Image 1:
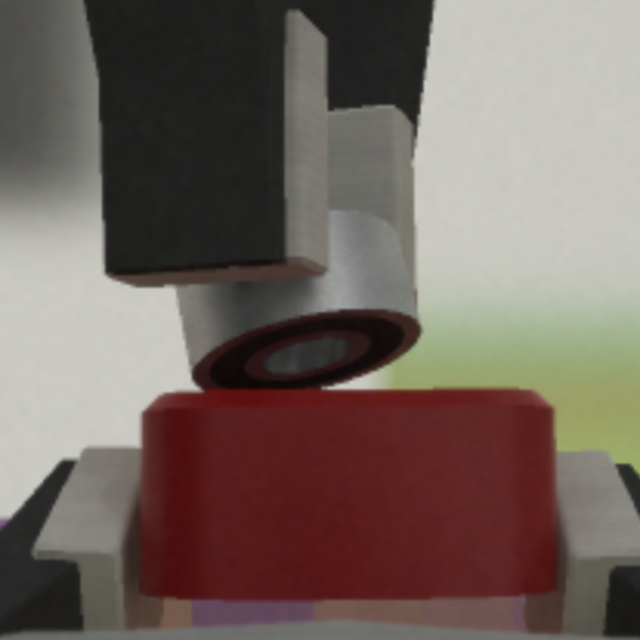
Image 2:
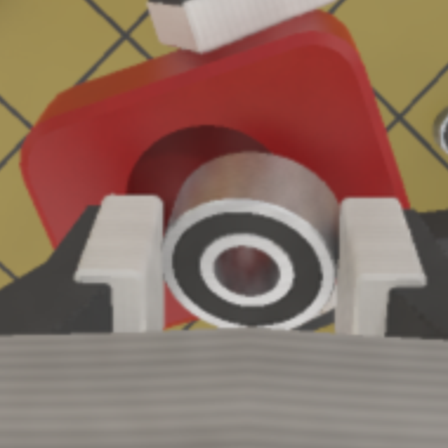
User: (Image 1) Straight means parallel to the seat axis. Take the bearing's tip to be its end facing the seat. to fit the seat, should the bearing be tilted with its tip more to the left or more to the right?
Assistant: left
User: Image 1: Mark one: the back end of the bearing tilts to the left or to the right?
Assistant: left
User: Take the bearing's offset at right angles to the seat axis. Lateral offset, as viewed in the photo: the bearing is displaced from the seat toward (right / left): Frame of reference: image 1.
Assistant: Left
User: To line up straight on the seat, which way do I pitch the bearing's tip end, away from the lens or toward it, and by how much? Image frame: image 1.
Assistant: Away from the lens, 13°
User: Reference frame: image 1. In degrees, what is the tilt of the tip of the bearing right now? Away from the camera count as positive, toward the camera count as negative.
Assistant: -13°
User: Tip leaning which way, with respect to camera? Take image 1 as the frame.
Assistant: Toward the camera.
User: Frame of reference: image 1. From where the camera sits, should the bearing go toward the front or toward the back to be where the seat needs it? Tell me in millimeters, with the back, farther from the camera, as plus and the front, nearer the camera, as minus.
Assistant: +6.0 mm
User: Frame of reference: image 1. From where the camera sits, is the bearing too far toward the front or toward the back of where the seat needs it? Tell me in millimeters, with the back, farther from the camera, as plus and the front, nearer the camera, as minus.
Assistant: -6.0 mm
